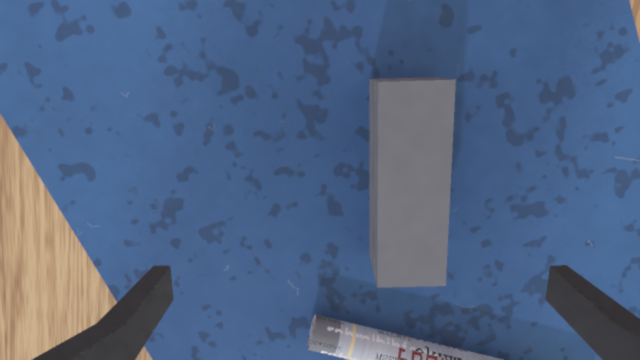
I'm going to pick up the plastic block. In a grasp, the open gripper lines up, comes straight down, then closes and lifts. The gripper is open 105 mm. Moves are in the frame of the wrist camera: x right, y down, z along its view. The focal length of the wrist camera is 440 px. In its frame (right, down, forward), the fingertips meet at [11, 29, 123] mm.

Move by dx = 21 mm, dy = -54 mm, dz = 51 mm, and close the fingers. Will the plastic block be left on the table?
No.
